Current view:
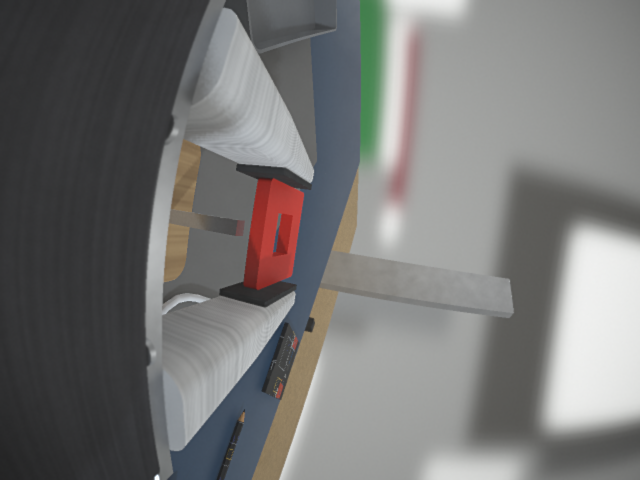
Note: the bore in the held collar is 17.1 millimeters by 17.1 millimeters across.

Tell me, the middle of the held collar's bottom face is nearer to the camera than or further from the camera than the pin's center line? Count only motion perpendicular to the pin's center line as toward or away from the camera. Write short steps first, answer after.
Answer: Leading end at (271, 232), pin at (240, 228)
Gap along the axis ≈ 12.3 mm
Pushed straight on, it lands at (245, 228)
Its miss has a component of 4.8 px further from the camera
Scale that way ≈ 1.1 px/mm
Offset = 4.8 / 1.1 = 4.4 mm
=> further
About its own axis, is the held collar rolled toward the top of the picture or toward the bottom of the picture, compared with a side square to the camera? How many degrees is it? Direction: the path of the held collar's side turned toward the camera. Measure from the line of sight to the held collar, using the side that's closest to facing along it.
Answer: down, 3 deg
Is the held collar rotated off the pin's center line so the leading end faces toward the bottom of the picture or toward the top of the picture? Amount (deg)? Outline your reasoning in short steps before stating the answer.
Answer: Leading end at (271, 232)
10 mm back along its center line: (293, 236)
If it were straight, that would be at (293, 236)
The difference has a component of 0.0 px toward the top of the picture
At about 2.47 px/mm, that's 0.0 / 2.47 = 0.0 mm
Its tail end leans asin(0.0 / 10) = 0° that way
=> 0 deg
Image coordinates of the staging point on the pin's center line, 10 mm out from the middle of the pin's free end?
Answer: (261, 231)
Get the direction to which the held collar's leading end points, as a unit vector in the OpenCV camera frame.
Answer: [-0.96, -0.15, 0.23]
